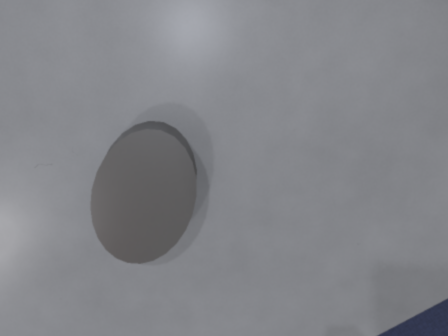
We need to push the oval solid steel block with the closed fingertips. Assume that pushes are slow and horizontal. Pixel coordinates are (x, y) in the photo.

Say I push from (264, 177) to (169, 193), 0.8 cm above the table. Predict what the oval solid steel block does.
It slides along with almost no turn.

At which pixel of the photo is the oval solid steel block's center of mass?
(144, 196)

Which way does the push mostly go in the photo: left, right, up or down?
left
